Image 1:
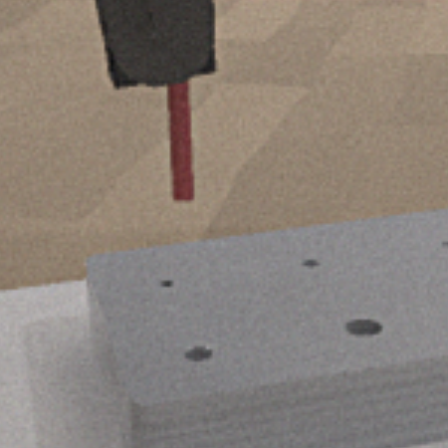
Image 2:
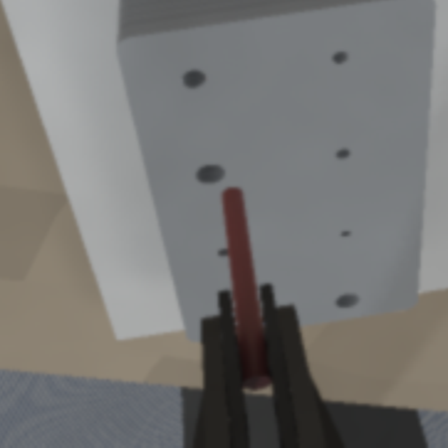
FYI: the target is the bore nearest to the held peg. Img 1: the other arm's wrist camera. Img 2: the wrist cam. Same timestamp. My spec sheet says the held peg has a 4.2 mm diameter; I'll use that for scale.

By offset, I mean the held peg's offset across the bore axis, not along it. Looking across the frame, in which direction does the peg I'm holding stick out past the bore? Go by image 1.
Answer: To the left.
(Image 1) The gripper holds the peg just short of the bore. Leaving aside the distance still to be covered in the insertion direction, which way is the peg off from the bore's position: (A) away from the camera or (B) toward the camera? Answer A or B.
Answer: A
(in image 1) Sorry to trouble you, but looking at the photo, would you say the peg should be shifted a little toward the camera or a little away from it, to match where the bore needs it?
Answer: toward
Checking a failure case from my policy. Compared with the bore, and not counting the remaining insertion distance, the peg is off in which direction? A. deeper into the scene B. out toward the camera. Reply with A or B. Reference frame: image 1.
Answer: A
